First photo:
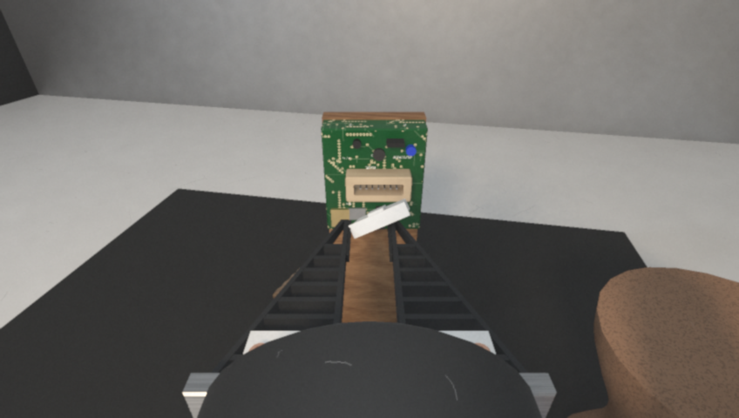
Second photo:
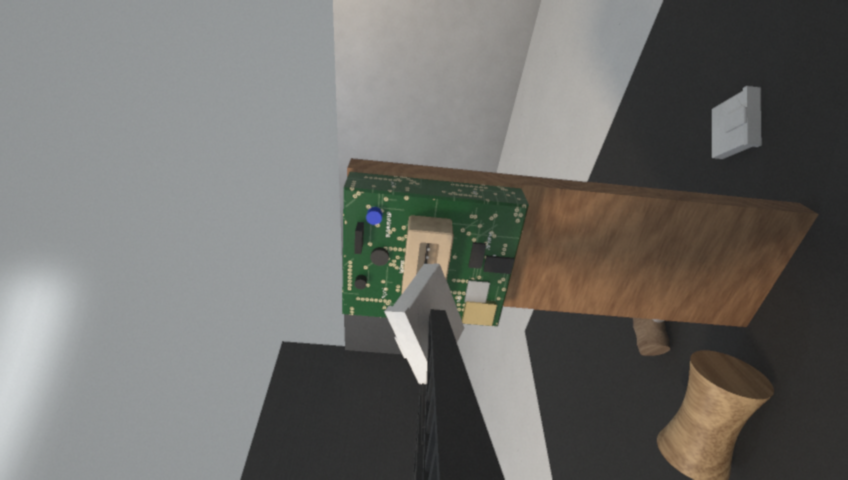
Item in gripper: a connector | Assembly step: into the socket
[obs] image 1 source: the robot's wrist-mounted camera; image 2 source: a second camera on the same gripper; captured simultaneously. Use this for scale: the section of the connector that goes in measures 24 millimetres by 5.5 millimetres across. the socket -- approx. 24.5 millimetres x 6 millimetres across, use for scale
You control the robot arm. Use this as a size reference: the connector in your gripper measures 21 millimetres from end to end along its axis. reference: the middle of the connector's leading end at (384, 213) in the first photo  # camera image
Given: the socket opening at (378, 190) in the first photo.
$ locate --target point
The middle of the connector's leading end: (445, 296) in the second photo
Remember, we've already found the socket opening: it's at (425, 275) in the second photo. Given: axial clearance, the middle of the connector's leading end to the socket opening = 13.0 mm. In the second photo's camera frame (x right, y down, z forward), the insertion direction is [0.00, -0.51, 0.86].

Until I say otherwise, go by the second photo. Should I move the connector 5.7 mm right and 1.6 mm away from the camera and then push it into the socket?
No. That move goes the wrong way. Tilt the connector's back end 25° right and 5° towards the camera, pivoting on its leading end. Twist it 26° clockwise, as seen from its back end. Shift the connector 5.7 mm left and 1.6 mm away from the camera. Then push it straight in.
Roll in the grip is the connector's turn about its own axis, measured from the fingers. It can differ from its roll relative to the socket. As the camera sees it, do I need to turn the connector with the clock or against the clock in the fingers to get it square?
with
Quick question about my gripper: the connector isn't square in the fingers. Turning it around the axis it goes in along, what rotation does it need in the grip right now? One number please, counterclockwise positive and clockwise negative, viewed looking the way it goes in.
-24°
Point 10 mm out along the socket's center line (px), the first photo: (379, 200)
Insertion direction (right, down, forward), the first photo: [0.00, -0.53, 0.85]
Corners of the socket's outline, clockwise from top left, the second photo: (419, 242), (439, 243), (430, 306), (412, 305)
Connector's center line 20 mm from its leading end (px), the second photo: (414, 346)
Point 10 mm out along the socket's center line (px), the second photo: (425, 295)
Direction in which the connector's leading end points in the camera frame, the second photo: [0.43, -0.54, 0.72]
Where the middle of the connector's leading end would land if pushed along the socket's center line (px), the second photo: (443, 271)
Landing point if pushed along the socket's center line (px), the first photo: (383, 199)
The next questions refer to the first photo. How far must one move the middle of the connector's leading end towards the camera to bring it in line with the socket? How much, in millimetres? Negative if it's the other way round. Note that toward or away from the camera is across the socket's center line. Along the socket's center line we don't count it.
+5.6
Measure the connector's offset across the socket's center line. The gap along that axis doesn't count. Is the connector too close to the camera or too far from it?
Too far
